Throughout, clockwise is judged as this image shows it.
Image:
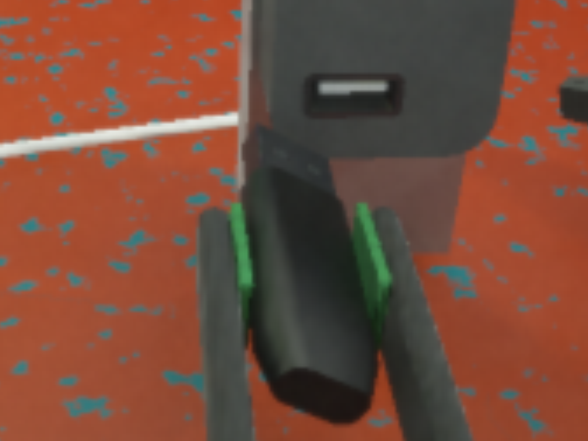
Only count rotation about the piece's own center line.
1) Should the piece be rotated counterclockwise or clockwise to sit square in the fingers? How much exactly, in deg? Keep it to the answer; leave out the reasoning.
28° counterclockwise
